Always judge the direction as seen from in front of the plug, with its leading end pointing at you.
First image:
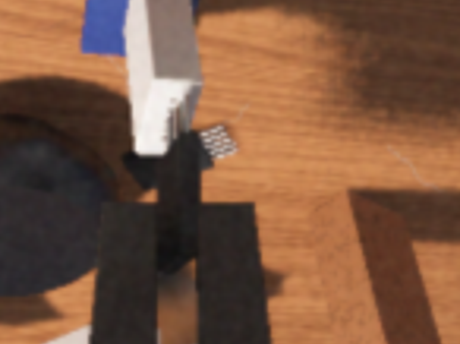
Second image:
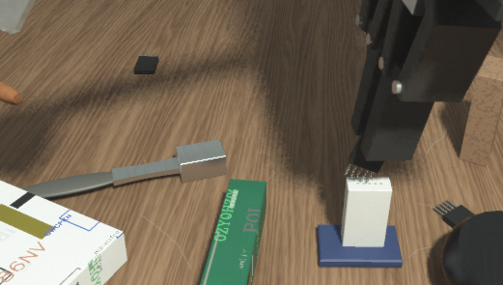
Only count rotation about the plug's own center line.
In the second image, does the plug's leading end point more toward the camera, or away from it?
away
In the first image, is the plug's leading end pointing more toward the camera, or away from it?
away
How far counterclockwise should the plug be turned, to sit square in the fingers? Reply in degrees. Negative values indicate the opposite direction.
-17
